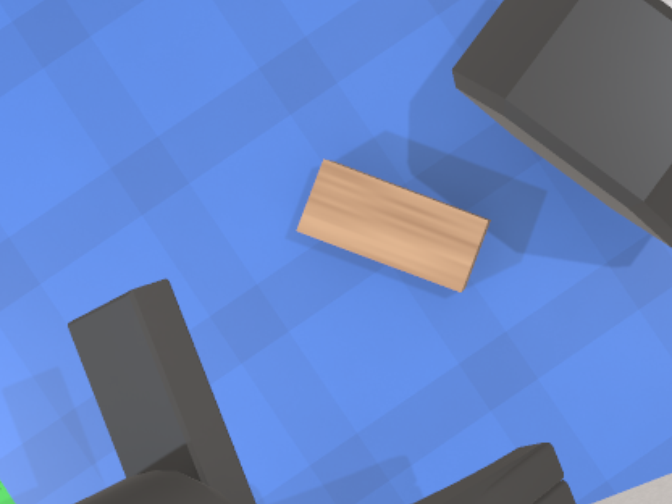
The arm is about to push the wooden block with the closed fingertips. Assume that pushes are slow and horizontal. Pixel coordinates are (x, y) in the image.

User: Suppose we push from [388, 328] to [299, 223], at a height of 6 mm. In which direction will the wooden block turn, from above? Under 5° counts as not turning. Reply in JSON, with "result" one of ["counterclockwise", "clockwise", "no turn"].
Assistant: {"result": "clockwise"}
